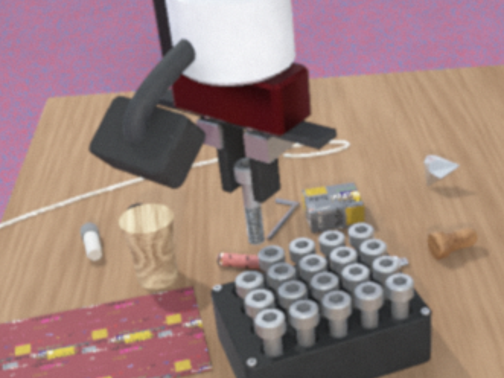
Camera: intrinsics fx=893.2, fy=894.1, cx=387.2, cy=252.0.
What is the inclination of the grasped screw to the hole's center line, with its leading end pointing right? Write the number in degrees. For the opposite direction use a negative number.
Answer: 0
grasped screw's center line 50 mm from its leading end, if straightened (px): (249, 179)
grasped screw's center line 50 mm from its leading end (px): (249, 179)
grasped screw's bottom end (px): (256, 240)
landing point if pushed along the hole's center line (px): (260, 272)
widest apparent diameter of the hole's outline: 19 px
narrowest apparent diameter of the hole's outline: 11 px
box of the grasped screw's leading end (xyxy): [248, 236, 264, 245]
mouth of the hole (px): (243, 290)
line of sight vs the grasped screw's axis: 56 degrees
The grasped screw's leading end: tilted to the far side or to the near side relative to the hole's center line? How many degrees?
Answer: 0 degrees
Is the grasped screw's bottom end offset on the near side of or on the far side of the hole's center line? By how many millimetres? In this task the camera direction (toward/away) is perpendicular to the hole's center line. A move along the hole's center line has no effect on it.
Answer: far side, 18.0 mm
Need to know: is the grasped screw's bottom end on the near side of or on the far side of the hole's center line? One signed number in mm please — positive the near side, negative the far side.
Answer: -18.0
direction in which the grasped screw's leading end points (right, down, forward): [0.01, 0.82, 0.58]
